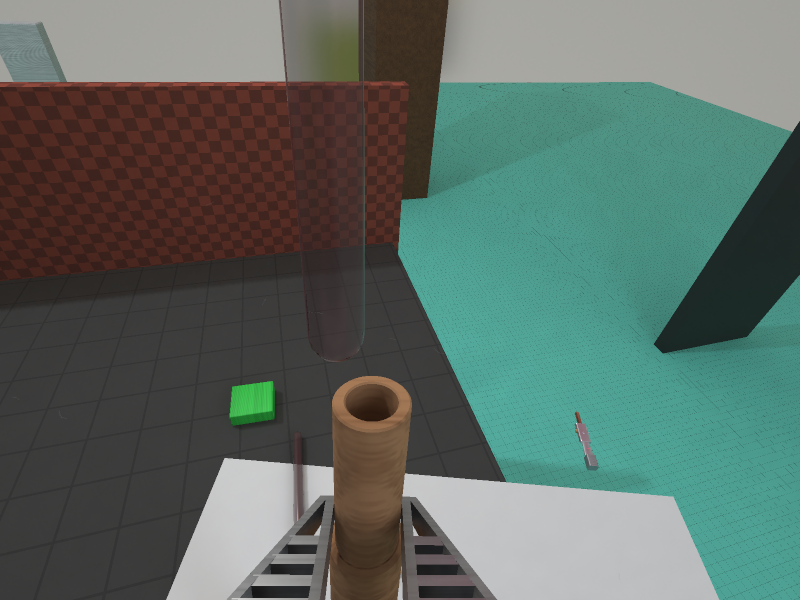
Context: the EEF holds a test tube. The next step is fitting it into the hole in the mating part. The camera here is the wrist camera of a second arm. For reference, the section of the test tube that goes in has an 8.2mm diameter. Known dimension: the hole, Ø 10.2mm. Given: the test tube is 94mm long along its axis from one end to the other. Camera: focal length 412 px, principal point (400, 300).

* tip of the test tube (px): (337, 355)
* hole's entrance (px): (372, 400)
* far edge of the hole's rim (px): (371, 382)
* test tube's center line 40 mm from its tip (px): (323, 46)
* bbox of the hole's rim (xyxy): [345, 382, 398, 420]
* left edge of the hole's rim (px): (345, 400)
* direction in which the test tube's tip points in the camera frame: [-0.04, 0.86, 0.51]
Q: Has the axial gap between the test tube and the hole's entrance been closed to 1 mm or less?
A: no
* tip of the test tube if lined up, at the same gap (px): (375, 327)
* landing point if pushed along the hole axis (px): (338, 433)
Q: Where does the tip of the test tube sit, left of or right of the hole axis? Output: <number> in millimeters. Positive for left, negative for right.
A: 6.0
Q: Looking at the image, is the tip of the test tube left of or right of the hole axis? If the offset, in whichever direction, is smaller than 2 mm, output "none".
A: left
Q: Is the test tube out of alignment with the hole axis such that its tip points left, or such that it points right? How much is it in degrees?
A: right, 1°
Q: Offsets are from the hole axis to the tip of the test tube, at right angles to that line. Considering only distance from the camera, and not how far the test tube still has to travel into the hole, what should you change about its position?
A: Move it farther from the camera
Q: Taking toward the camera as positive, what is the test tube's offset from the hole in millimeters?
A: 7.9 mm
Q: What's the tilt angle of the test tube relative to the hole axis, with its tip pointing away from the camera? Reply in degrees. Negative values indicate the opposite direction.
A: 1
